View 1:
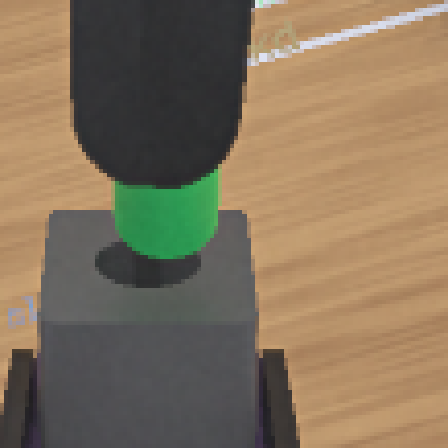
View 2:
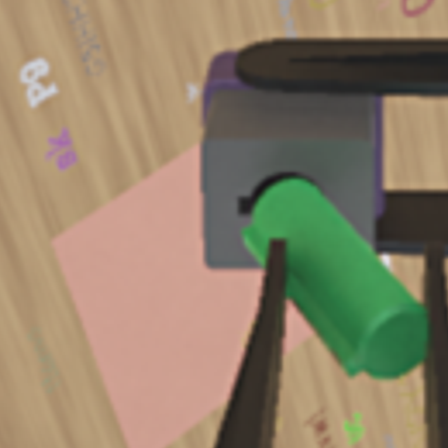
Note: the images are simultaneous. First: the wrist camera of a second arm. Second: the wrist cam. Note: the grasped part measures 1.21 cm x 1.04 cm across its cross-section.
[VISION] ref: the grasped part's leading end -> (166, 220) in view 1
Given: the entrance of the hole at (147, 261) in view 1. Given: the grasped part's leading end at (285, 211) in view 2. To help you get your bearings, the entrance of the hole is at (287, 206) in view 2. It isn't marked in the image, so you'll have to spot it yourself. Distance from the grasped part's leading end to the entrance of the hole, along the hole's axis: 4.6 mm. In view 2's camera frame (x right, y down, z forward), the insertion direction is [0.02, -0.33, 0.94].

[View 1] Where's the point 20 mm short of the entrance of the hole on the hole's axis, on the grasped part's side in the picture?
(147, 77)
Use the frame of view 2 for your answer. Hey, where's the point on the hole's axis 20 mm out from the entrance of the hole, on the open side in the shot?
(278, 284)
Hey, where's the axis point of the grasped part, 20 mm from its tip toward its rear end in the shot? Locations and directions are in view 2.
(347, 283)
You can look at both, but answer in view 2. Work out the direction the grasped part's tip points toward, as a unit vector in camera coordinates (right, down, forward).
[-0.42, -0.30, 0.85]
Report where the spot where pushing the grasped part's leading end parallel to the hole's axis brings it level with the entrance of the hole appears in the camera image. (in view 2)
(287, 195)
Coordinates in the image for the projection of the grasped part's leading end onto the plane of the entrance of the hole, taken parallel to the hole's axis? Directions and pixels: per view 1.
(165, 262)
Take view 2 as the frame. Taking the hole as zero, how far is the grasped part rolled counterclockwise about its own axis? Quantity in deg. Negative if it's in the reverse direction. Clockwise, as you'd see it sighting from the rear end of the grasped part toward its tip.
17.8
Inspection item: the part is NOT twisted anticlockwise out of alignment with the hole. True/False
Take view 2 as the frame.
False
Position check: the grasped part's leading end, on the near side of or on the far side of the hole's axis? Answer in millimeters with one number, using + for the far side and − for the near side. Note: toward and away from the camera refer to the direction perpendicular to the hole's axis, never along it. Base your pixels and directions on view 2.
-2
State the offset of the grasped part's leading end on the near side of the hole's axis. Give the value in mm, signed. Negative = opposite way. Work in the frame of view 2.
2
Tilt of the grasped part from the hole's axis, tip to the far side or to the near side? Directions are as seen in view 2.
Far side
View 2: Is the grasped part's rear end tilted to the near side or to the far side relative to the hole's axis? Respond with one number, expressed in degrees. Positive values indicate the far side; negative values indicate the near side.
-3.2
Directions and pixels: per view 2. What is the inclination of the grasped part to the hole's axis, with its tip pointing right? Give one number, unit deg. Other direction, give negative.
-26.1
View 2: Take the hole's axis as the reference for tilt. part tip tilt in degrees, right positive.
-26.1
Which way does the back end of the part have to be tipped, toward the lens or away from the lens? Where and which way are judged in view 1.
Away from the lens
